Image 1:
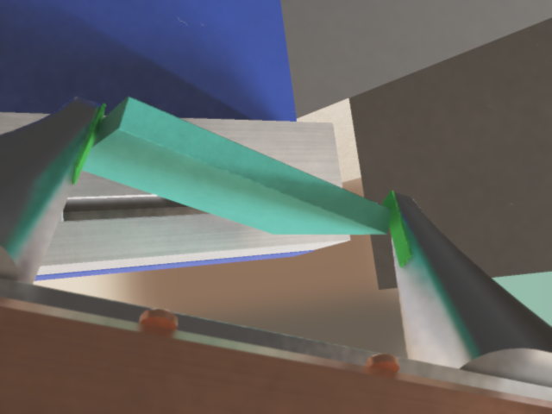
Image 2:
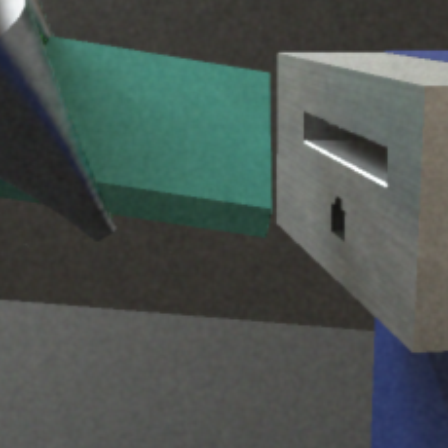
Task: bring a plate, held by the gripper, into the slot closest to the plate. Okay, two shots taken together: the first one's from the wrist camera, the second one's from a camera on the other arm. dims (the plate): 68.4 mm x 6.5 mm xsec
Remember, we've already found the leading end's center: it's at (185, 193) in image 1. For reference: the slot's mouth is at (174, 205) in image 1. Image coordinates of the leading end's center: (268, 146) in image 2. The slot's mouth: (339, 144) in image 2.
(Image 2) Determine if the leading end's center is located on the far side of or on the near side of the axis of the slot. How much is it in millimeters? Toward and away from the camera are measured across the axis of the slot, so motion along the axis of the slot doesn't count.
0.0 mm
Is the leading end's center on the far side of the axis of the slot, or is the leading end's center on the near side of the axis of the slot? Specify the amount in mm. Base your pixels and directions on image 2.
0.0 mm
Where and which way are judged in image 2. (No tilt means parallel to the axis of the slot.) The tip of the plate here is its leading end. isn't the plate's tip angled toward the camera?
yes
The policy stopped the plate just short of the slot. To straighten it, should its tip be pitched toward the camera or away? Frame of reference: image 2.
Its tip should be pitched away from the camera.
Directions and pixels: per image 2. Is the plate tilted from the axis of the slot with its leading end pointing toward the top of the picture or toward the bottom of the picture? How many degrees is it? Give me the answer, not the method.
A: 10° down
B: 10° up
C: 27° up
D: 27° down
A
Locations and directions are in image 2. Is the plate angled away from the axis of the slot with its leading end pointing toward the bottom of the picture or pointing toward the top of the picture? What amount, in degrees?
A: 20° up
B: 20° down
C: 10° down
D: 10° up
C
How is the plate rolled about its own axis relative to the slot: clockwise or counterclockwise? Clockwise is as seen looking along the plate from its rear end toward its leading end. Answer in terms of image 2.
Clockwise
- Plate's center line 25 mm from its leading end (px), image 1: (220, 187)
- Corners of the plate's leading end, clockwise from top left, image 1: (74, 143), (278, 216), (273, 234), (67, 165)
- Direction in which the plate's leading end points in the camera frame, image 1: [-0.53, 0.05, 0.85]
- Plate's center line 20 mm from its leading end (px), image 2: (177, 131)
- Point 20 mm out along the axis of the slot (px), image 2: (251, 145)
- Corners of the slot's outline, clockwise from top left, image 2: (304, 113), (387, 148), (386, 184), (304, 140)
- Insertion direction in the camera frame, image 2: [0.98, -0.04, 0.20]
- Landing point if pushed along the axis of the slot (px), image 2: (339, 144)
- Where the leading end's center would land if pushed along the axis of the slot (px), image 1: (174, 204)
